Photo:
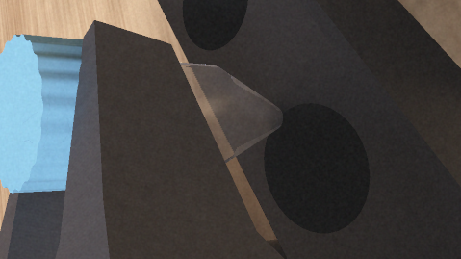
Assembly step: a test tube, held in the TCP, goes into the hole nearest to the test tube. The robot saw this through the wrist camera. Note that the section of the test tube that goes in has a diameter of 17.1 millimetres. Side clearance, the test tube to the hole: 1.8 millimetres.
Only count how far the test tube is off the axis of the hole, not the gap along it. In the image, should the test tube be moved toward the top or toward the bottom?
Bottom

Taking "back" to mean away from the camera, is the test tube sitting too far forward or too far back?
too far back
